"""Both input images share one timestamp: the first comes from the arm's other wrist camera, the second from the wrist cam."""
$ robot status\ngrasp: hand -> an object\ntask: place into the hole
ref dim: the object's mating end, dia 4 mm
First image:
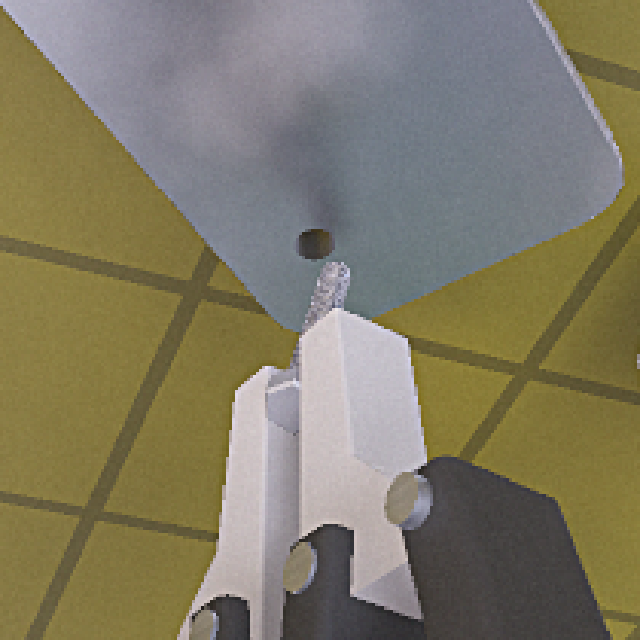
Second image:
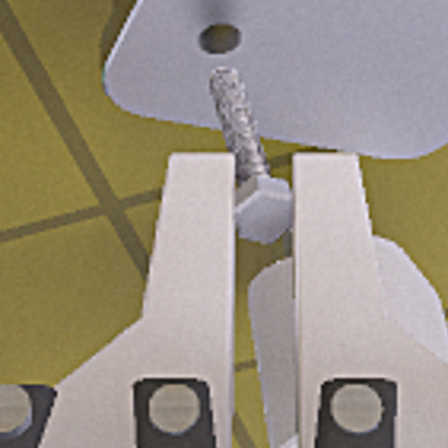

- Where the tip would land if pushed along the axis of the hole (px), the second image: (220, 56)

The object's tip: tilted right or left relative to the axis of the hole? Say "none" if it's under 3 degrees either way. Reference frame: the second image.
Left
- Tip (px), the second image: (224, 79)
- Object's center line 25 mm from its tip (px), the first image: (300, 386)

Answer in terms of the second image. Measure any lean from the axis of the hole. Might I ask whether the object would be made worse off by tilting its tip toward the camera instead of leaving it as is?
No
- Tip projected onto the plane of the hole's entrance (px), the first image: (334, 254)
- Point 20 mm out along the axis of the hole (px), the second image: (240, 167)
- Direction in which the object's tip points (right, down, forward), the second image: [-0.17, -0.39, 0.91]

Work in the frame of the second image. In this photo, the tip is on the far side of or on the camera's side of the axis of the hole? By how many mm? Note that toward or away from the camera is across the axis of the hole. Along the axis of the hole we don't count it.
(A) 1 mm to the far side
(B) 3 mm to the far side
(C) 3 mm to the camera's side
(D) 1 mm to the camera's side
B

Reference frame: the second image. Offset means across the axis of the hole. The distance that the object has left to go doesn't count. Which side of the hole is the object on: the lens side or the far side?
the far side
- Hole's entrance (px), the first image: (314, 244)
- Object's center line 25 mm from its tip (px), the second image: (259, 195)
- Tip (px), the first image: (336, 274)
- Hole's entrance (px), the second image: (219, 39)
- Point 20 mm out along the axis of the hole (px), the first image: (324, 357)

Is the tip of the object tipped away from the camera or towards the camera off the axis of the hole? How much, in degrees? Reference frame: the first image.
Away, 13.9 degrees

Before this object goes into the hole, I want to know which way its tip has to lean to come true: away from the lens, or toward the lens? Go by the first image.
Toward the lens
